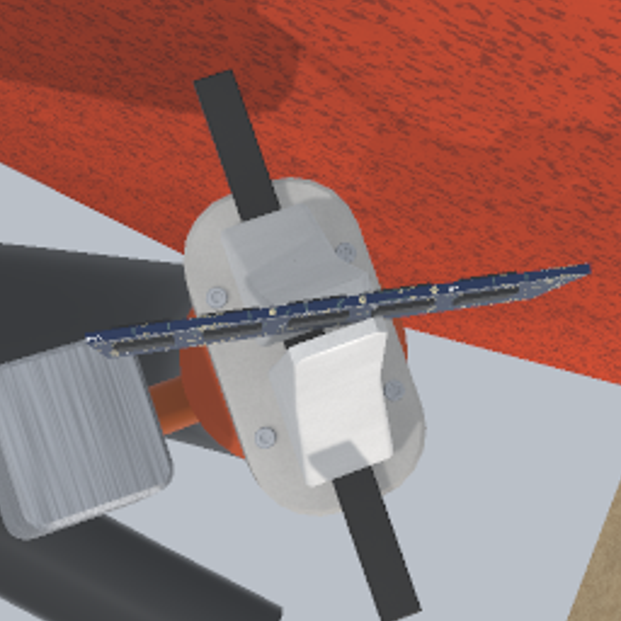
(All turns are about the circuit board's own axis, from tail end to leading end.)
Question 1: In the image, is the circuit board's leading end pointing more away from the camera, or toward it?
toward
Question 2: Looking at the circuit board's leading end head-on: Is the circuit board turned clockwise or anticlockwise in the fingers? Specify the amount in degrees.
11.6° clockwise
